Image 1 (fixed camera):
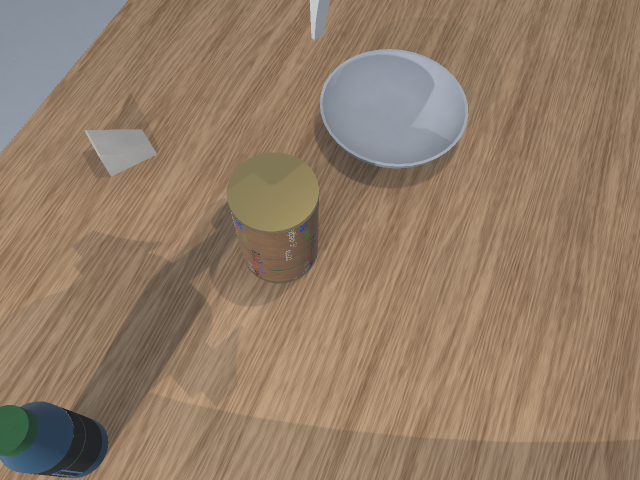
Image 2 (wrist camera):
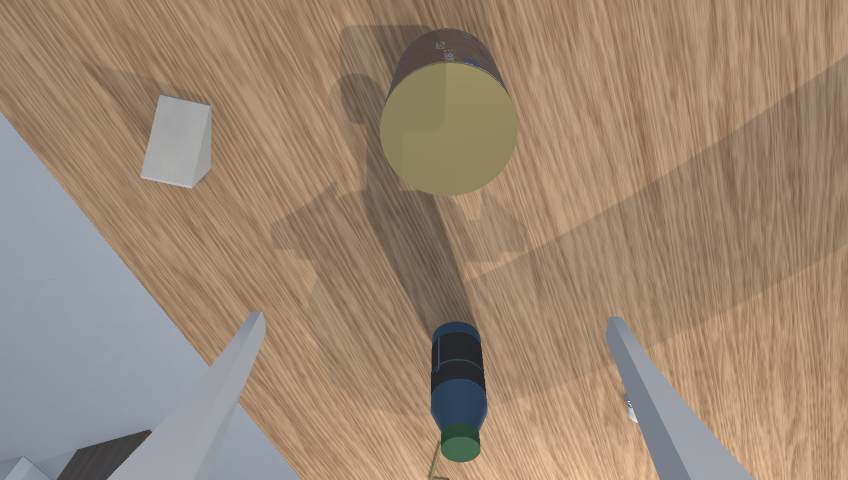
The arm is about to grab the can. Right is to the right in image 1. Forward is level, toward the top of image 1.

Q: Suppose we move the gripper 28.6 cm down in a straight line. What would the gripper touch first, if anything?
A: The can
